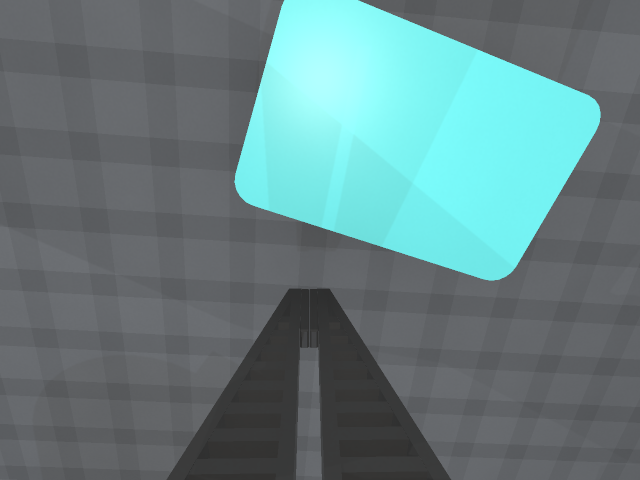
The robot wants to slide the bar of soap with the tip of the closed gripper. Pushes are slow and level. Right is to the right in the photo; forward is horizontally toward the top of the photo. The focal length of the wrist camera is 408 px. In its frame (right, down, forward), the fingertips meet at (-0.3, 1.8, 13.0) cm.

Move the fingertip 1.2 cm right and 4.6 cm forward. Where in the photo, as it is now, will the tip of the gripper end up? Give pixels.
(352, 149)

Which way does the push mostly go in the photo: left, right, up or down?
up

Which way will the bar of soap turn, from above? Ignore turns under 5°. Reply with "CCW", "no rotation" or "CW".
CW
